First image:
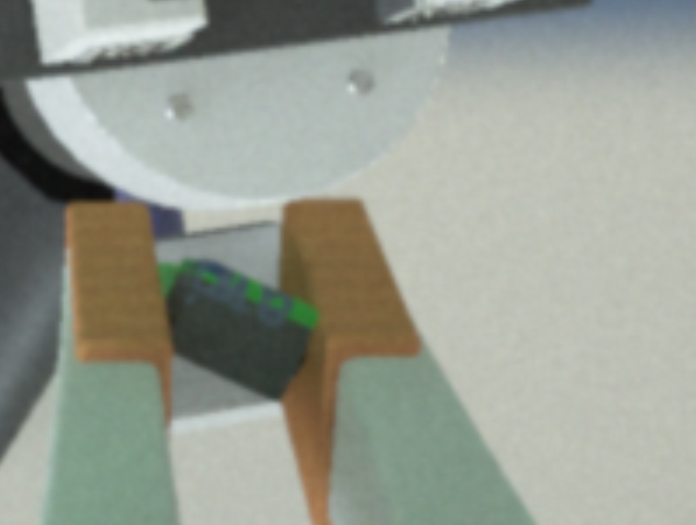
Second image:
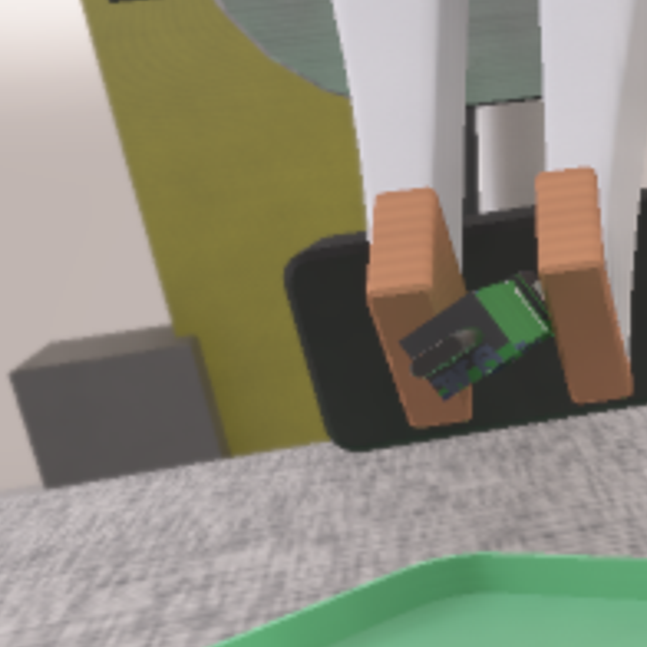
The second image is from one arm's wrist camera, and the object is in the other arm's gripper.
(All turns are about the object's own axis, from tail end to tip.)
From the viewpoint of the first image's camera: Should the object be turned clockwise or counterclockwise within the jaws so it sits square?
counterclockwise
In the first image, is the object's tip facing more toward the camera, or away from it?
away
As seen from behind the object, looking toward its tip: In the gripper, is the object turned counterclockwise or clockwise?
clockwise
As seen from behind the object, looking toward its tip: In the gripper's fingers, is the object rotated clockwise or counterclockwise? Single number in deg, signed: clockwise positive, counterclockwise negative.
+26
